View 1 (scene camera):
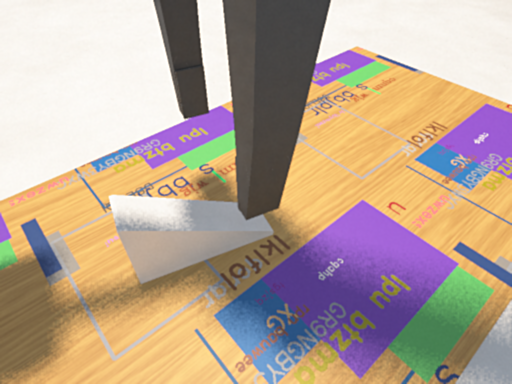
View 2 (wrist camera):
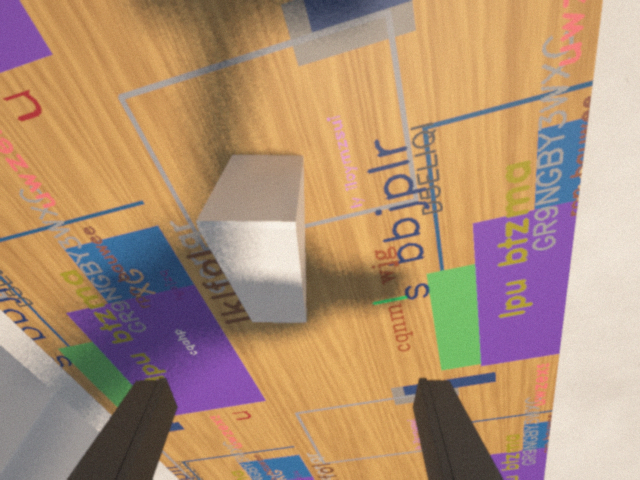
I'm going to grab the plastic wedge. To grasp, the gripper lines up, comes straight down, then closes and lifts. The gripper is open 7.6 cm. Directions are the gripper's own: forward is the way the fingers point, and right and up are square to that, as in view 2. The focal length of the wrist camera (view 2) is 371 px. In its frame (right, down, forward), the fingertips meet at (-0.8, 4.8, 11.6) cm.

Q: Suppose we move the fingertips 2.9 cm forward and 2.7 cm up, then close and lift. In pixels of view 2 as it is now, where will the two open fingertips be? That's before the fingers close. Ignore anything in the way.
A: (181, 267) and (406, 266)

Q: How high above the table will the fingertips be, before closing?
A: 2.2 cm

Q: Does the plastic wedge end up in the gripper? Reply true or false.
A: true

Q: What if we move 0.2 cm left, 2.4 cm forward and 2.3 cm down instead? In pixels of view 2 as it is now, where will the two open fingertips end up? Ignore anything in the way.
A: (201, 371) and (390, 371)

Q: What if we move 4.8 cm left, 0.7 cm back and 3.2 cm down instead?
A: (50, 464) and (268, 465)

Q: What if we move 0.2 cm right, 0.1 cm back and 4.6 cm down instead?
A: (205, 465) and (405, 466)

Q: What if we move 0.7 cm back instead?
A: (165, 411) and (419, 411)

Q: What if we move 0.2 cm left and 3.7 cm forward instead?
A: (200, 307) and (391, 307)

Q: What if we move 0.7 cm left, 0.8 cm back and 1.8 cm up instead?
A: (123, 378) and (403, 377)

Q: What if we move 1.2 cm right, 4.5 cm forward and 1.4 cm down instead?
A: (243, 318) and (418, 318)
